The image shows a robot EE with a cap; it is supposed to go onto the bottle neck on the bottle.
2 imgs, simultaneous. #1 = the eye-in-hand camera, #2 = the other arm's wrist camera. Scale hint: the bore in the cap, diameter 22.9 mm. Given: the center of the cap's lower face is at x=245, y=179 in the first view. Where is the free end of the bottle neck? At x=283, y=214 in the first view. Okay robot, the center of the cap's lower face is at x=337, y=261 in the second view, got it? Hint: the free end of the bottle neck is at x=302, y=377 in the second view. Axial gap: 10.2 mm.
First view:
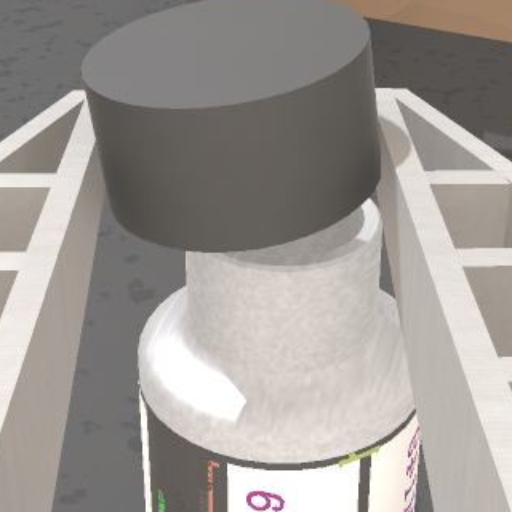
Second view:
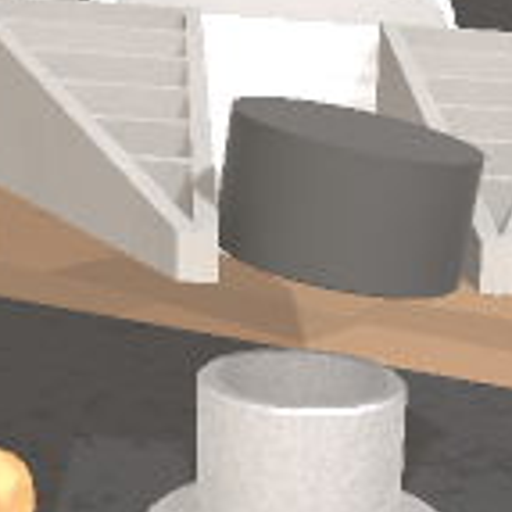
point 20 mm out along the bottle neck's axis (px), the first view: x=285, y=49
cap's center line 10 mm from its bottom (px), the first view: x=231, y=89
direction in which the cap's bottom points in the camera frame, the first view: [0.13, 0.89, 0.44]
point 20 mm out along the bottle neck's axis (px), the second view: x=308, y=190
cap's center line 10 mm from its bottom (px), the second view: x=353, y=171
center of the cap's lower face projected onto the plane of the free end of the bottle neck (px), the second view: x=334, y=349
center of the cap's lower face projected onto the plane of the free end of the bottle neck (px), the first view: x=245, y=266
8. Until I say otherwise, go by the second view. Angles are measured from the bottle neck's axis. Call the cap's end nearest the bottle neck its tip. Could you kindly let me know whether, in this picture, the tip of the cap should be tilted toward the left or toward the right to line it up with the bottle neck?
The tip should be tilted toward the right.
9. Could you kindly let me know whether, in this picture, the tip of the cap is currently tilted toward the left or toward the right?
The tip is tilted toward the left.
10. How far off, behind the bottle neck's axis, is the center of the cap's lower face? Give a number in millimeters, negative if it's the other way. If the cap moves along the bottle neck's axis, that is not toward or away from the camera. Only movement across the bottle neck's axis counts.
11
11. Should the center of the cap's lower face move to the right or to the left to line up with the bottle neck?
left
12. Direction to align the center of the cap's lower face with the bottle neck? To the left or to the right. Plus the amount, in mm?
left, 3 mm
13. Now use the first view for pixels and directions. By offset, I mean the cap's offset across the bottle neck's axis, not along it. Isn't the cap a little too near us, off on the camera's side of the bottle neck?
Yes
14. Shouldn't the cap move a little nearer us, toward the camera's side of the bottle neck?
No
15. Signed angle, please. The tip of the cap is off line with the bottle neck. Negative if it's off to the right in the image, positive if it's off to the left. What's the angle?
-7°
